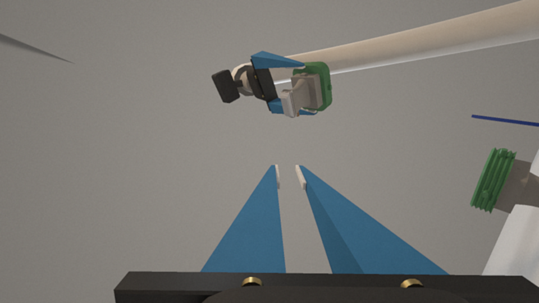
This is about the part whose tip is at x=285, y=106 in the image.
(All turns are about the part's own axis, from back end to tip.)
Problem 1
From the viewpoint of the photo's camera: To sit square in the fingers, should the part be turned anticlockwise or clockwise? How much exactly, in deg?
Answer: 6° anticlockwise

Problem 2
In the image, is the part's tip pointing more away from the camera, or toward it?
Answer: Toward
